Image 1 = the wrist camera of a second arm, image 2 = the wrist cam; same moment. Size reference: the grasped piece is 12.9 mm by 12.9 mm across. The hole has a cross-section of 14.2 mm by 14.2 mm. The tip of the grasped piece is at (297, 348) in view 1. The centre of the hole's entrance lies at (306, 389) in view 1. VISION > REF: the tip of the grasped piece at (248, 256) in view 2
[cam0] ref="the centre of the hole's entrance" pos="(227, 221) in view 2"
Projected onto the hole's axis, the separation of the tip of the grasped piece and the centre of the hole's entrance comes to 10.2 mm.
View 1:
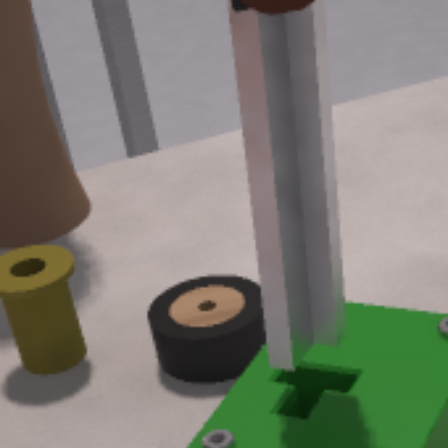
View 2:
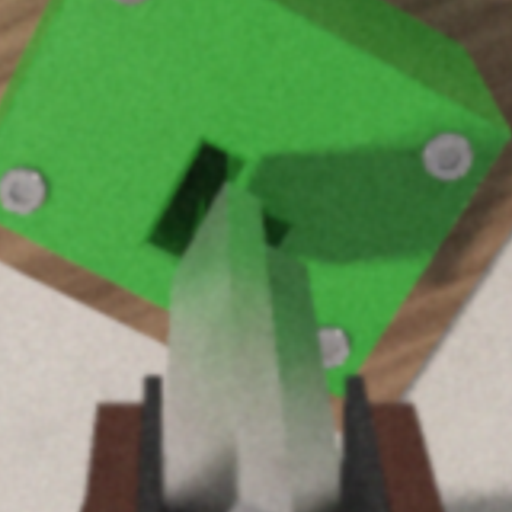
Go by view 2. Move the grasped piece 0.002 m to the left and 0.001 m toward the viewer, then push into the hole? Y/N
No. Tilt the grasped piece's back end 3° away from the viewer, pivoting on its leading end. Then make that move, and push it straight in.

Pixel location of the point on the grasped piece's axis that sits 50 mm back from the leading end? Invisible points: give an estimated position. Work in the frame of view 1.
(268, 52)

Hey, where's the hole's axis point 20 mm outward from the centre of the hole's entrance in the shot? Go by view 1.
(291, 290)

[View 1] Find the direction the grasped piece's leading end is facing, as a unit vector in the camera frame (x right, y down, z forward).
[0.05, 0.79, 0.61]

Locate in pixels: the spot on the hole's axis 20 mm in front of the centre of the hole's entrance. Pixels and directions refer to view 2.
(230, 283)

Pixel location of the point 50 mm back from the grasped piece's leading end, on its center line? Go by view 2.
(261, 433)

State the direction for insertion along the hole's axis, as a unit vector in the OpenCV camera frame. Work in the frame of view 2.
[0.00, -0.48, 0.87]

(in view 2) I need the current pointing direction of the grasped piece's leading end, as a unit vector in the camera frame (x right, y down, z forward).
[0.01, -0.44, 0.90]

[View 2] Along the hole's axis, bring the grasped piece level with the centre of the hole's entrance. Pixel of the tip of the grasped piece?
(246, 225)

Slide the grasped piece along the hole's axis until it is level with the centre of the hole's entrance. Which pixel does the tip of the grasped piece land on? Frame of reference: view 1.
(304, 397)
